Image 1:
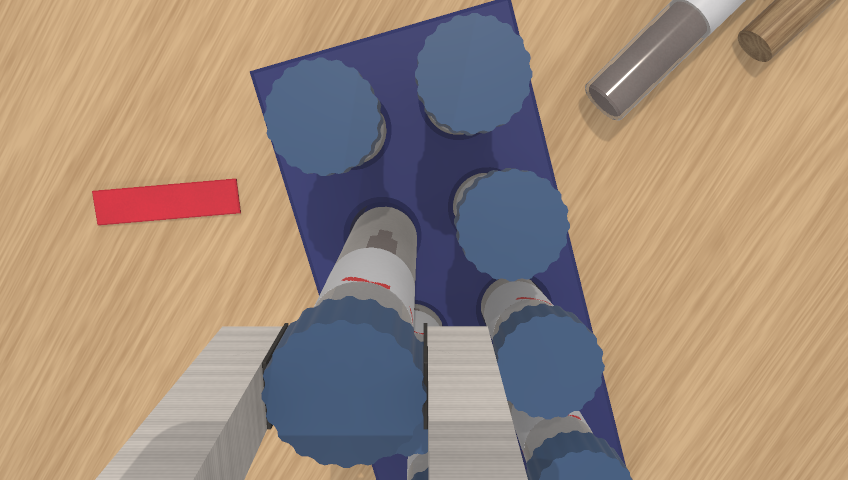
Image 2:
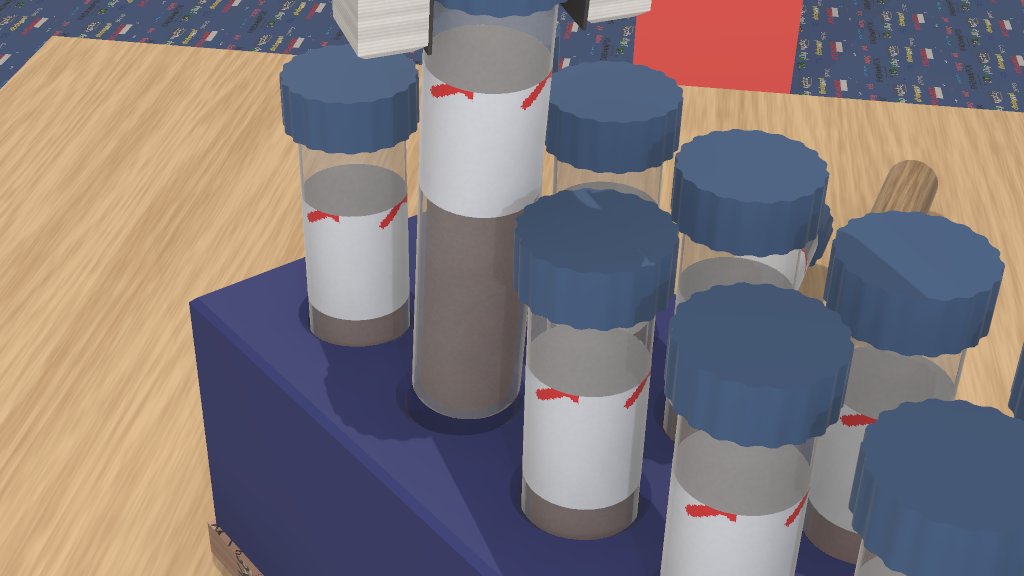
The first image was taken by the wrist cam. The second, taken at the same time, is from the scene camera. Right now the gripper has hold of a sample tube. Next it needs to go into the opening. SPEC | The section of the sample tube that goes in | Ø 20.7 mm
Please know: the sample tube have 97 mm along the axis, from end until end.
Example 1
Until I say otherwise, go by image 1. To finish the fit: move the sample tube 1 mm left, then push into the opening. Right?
No. Swing the sample tube's tail end 7° up in the image, pivoting on its tip. Then make that move, and push it straight in.
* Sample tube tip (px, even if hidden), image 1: (384, 237)
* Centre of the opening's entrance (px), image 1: (382, 235)
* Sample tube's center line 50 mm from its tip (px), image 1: (370, 292)
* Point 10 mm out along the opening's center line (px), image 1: (380, 240)
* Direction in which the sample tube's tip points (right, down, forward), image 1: [0.00, -0.26, 0.97]
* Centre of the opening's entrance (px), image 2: (461, 393)
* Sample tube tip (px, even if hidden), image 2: (466, 384)
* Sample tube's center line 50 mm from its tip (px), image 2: (480, 171)
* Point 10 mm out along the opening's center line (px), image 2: (461, 351)
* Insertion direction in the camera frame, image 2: [-0.02, 0.83, 0.56]
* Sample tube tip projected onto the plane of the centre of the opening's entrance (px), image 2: (466, 393)
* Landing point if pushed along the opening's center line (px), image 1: (385, 236)
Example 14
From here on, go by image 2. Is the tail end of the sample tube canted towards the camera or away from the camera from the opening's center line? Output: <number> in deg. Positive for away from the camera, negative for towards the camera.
-7
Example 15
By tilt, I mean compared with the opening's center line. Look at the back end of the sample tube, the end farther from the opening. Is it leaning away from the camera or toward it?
Toward it
